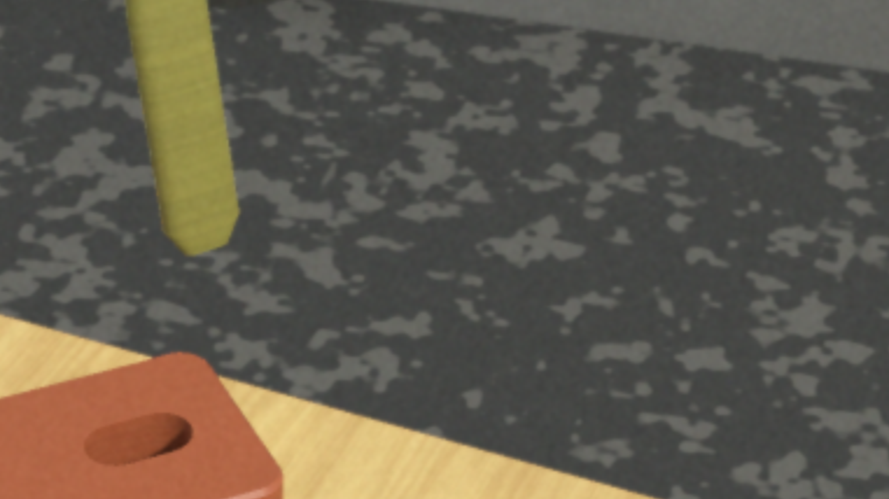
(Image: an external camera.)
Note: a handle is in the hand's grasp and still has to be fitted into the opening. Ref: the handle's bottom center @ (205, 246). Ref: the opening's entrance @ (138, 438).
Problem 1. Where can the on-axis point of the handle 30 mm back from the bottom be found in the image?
(172, 47)
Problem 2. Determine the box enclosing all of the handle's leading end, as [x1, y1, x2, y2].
[182, 237, 227, 255]
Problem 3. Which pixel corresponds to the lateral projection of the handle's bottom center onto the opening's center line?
(132, 268)
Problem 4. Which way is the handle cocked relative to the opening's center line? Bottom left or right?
Right
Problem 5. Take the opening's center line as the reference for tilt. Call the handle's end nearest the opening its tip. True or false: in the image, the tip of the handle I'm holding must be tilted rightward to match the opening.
False
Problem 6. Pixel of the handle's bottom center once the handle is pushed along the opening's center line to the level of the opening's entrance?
(208, 414)
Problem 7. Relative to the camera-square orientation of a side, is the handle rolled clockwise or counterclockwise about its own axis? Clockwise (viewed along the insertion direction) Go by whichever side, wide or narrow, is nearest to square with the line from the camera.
Counterclockwise
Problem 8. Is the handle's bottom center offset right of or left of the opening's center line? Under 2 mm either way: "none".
Right
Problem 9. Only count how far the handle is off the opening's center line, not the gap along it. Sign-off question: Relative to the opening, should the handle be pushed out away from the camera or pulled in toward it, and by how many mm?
In toward the camera, 4.8 mm
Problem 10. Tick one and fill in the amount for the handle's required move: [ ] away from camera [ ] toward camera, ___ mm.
Toward camera, 4.8 mm
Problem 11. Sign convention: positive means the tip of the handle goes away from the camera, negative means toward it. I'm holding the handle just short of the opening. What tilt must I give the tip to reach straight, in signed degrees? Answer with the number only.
7
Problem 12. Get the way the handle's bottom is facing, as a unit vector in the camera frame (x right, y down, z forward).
[0.09, 0.88, 0.46]
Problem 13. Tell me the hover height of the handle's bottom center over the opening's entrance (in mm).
29.2 mm
